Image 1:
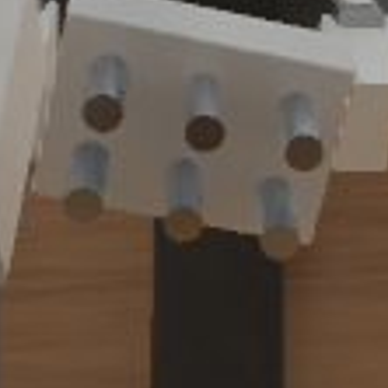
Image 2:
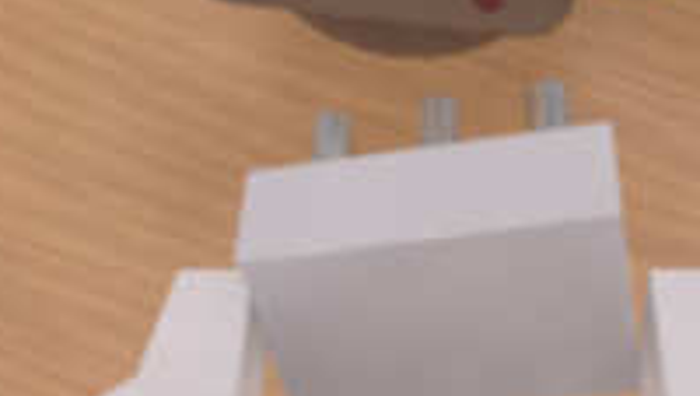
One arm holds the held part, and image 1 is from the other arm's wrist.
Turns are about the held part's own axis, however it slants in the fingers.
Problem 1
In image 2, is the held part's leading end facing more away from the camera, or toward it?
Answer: Away
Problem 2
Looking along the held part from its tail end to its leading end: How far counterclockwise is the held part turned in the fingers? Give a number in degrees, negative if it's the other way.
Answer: 10
